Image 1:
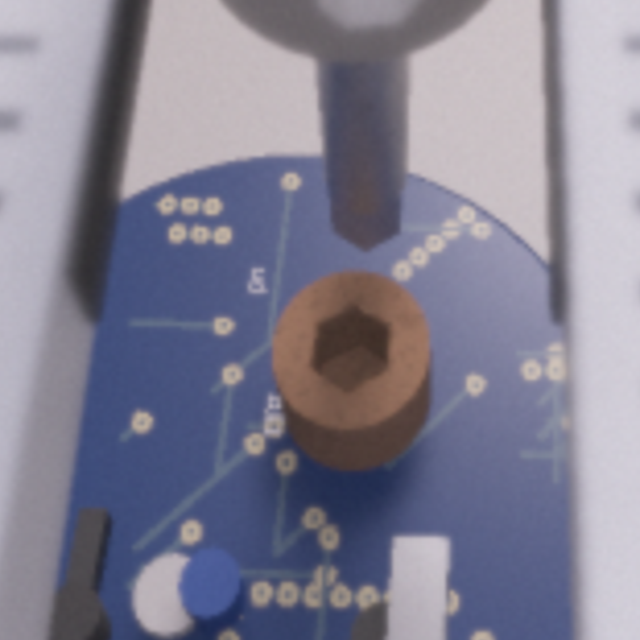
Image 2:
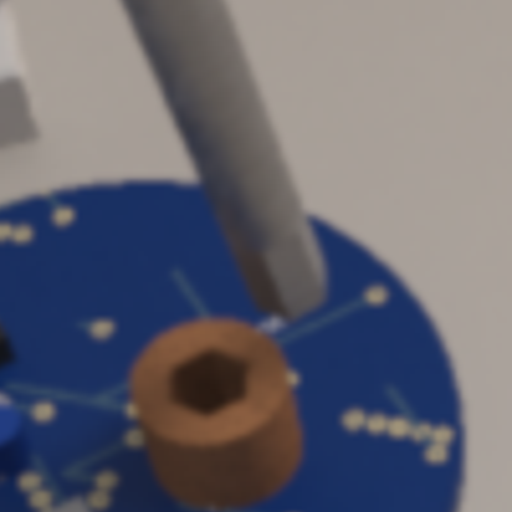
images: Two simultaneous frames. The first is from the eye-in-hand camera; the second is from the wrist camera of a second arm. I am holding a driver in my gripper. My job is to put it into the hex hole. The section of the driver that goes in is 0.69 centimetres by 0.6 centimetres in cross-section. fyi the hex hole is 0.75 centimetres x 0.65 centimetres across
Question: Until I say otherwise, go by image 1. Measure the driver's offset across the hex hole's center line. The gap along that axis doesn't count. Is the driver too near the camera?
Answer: No
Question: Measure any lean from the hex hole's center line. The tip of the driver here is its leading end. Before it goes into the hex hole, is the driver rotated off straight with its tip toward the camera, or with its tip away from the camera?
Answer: It's rotated with its tip away from the camera.
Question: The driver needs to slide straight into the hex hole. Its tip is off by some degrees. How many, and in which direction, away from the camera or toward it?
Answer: 8.9 degrees, away from the camera.
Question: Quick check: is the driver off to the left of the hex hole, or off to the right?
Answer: It's off to the right.
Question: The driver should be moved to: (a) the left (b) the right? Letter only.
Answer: a
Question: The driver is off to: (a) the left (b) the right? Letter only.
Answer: b
